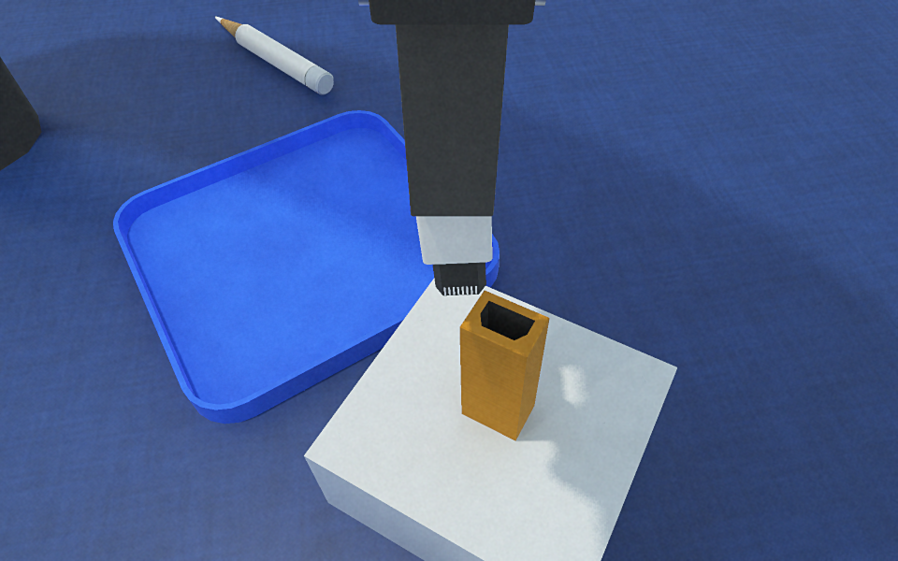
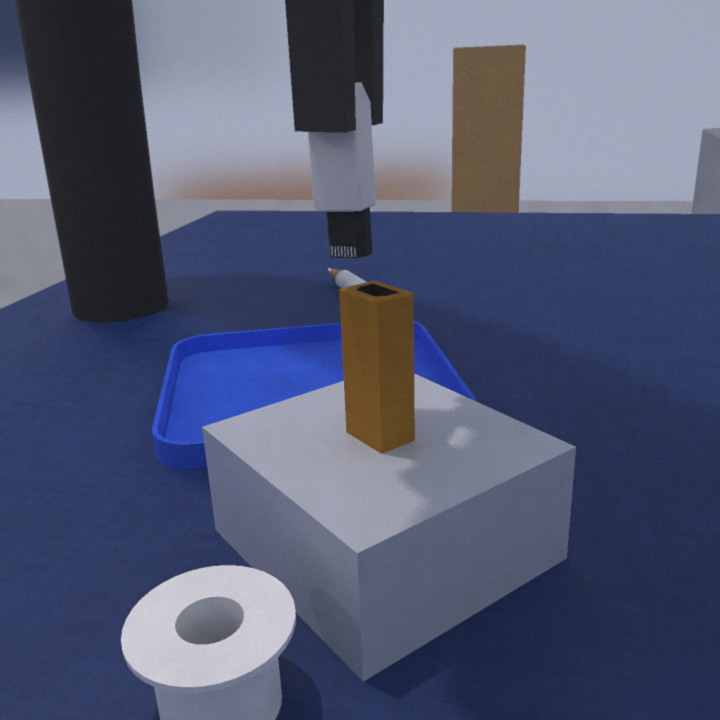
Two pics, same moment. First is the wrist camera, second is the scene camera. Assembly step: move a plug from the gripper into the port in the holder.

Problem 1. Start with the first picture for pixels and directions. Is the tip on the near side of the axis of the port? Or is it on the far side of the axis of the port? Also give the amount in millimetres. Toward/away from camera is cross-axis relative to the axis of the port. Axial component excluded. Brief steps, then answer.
The first picture: tip at (460, 284), port at (504, 321)
The second picture: tip at (349, 255), port at (375, 290)
Let g be the gap along the axis, d the offset away from the first picture's camera, and s the offset to the right in the first picture
s ≈ -12.9 mm
In the first picture it looks 9.6 mm out along the axis: 0.57 g + 0.82 d + 0.05 s = 9.6
In the second picture it looks 12.4 mm out along the axis: 0.96 g + 0.26 d - 0.13 s = 12.4
Solving: g = 9.6 mm, d = 5.8 mm
Answer: 5.8 mm to the far side
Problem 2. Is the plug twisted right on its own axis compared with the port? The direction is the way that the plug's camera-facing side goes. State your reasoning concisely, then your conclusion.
Across its tip, its midline runs from (435, 285) to (486, 283)
Matched to the port, that would run from (439, 275) to (483, 293)
So it's rolled about 29° right
Answer: yes
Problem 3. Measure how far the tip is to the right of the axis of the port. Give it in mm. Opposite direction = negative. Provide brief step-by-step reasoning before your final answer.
Tip at (460, 284), port at (504, 321)
Gap along the axis ≈ 9.7 mm
Pushed straight in, it lands at (461, 304)
Its miss has a component of 44.1 px left
Scale that way ≈ 3.42 px/mm
Offset = 44.1 / 3.42 = 12.9 mm
Answer: -12.9
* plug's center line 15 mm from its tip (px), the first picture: (457, 248)
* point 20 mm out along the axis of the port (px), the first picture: (508, 278)
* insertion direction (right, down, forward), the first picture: [0.02, 0.62, 0.79]
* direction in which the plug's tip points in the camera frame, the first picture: [0.06, 0.63, 0.77]
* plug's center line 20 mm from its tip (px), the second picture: (344, 197)
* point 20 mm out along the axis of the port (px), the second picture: (373, 232)
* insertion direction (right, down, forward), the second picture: [0.04, 0.93, 0.37]
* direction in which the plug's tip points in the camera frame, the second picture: [0.07, 0.94, 0.34]
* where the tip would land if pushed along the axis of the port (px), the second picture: (350, 282)
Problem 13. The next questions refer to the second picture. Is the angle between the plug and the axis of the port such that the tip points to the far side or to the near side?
near side
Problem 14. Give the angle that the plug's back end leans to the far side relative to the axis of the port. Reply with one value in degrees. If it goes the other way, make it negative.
2
